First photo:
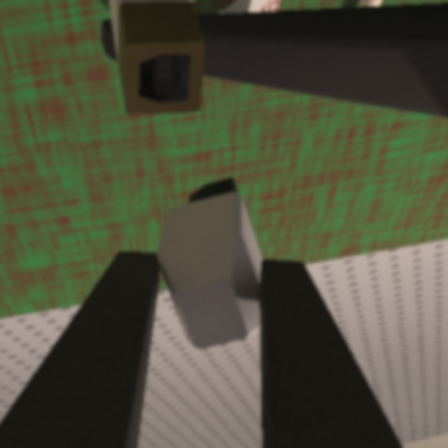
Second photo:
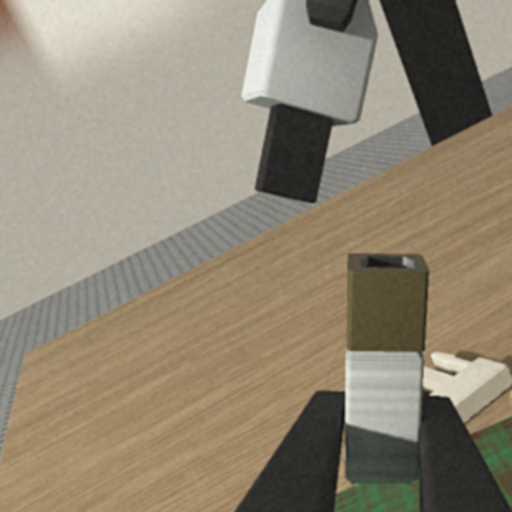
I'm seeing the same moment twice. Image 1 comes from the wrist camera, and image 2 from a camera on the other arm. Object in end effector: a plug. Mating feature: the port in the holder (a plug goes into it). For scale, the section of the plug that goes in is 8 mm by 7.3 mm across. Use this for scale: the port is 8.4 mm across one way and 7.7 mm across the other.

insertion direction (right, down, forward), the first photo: [-0.13, -0.60, 0.79]
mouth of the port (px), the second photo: (386, 261)
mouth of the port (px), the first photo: (164, 79)

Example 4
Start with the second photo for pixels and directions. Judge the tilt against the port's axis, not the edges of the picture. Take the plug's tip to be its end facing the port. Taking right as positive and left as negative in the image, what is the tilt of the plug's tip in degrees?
-12°

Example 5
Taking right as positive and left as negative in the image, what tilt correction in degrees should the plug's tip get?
12°
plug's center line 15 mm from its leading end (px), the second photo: (303, 90)
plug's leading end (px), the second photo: (281, 196)

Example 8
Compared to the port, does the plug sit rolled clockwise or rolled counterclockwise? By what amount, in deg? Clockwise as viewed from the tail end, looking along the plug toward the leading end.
20° counterclockwise
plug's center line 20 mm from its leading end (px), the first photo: (214, 272)

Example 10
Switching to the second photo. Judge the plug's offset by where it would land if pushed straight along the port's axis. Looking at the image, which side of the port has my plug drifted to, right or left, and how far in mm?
Left, 15.9 mm

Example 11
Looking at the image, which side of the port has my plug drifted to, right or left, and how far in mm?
Left, 15.9 mm
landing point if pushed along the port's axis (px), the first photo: (206, 161)

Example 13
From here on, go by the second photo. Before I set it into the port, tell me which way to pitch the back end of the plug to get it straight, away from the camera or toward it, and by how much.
Toward the camera by 11°

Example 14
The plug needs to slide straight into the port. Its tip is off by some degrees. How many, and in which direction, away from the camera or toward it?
11 degrees, toward the camera.
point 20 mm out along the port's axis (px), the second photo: (391, 131)
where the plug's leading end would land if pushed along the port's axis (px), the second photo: (283, 272)
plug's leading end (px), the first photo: (217, 205)
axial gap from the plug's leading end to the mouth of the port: 11.1 mm
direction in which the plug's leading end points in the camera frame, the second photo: [-0.22, 0.96, 0.15]

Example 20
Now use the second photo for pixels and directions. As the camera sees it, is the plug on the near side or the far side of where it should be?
the near side

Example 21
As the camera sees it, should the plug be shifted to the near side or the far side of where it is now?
the far side
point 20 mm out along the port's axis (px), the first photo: (181, 157)
